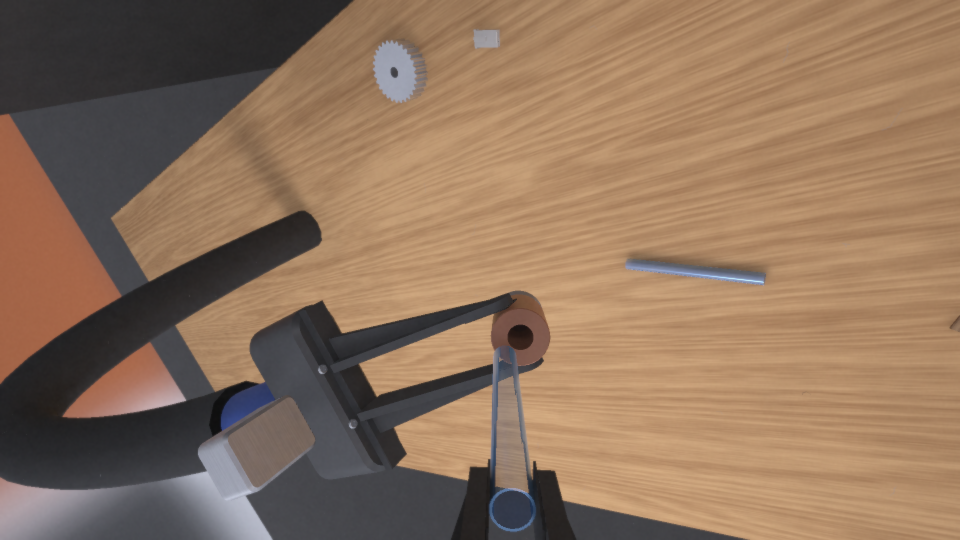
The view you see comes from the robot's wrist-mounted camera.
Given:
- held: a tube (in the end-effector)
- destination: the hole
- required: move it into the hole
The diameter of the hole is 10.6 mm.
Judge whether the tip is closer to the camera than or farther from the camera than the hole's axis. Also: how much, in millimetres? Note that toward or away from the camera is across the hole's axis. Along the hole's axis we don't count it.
farther, 7 mm
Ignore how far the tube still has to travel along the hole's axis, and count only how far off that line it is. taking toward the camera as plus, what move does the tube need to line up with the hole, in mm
+7 mm
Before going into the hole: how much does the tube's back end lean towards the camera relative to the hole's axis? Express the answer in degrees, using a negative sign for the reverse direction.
0
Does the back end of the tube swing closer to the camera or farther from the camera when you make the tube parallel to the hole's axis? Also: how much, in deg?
0 degrees
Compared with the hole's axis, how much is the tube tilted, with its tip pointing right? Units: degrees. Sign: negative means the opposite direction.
-1
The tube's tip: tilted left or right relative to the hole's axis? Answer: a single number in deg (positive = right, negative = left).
-1
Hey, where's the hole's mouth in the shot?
(520, 337)
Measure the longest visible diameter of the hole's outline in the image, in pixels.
26 px
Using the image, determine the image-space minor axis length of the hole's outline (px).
25 px
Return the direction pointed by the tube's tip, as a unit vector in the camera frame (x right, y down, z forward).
[0.04, -0.12, 0.99]
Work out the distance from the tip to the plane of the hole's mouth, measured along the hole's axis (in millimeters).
4 mm
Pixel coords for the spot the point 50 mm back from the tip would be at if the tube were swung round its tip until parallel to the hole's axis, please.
(503, 406)
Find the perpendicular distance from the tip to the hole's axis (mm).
9 mm
